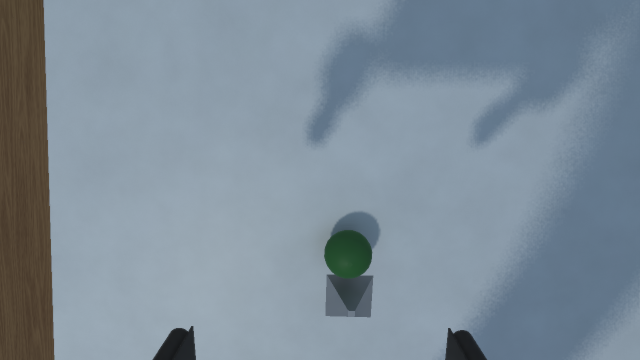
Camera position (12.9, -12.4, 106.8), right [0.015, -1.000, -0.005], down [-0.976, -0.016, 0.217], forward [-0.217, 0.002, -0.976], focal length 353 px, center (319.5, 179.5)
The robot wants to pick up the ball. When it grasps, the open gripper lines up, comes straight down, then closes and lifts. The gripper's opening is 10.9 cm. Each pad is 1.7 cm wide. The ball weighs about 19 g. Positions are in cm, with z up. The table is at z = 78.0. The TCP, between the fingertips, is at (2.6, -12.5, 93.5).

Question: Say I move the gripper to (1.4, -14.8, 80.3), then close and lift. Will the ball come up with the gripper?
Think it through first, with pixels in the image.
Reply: Open fingertips: (280, 247) and (416, 248)
Their height above the table: 2.3 cm
Way in: clear.
The fingers overlap it by 1.6 cm from their tips.
Width at the pads: 3.7 cm
Once gripped, the pads press on it about 10° from head-on.
Weight: about 19 g
Center of mass: (348, 253), 0.7 cm horizontally from the middle of where it's gripped
The pads can hold that.
Answer: Yes

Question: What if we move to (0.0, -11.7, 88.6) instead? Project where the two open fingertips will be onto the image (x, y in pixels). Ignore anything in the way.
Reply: (213, 326) and (399, 327)

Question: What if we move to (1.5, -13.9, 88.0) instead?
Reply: (251, 298) and (435, 300)
